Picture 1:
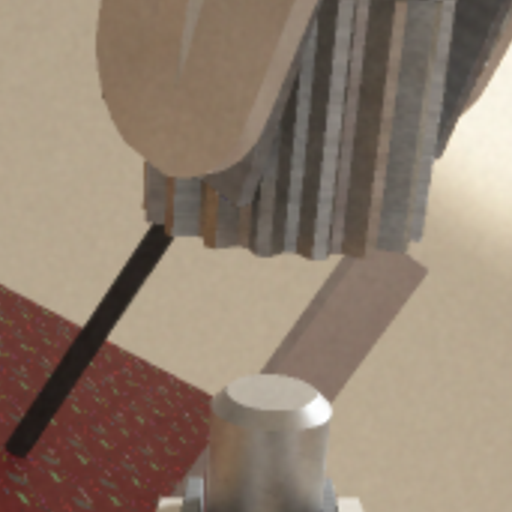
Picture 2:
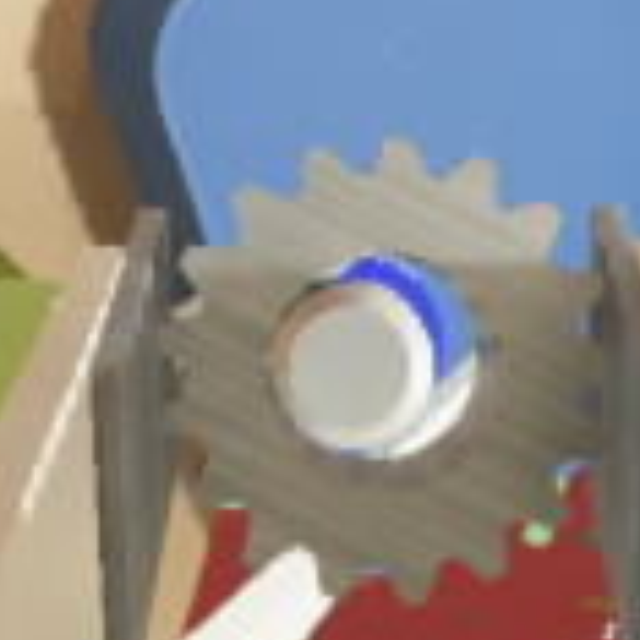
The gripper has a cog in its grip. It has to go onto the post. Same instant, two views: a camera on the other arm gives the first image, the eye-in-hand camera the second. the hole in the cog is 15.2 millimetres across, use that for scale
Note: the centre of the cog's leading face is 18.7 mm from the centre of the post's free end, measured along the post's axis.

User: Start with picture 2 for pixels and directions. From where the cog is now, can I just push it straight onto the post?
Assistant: No. Swing the cog's tail end 2° left, pivoting on its leading end. Move the cog 2 mm left and 2 mm down in the image. Then guide it straight on.
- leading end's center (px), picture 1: [282, 220]
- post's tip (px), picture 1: [271, 392]
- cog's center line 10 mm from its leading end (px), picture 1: [291, 124]
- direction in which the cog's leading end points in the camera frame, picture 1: [-0.08, 0.88, 0.47]
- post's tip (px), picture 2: [350, 367]
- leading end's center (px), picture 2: [373, 356]
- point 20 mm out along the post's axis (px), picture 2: [347, 380]
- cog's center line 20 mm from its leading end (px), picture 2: [384, 369]
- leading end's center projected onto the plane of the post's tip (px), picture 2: [374, 346]
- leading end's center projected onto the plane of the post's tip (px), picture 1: [271, 382]
